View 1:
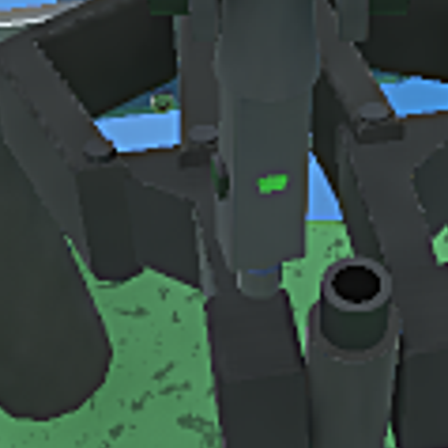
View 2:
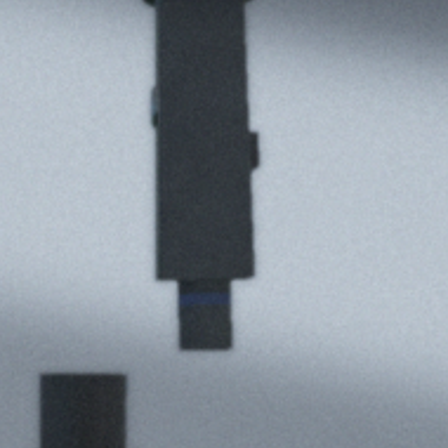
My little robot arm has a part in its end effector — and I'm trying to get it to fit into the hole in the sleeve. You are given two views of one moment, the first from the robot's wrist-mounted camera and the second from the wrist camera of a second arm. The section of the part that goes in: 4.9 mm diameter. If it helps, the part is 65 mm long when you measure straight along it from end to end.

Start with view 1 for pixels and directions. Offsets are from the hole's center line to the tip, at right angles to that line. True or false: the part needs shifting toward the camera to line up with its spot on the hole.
False
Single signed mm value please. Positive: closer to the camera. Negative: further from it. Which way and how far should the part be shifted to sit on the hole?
-1.9
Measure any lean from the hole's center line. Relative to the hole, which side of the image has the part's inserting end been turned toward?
Left
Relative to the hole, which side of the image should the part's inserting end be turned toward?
Right
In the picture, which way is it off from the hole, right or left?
left
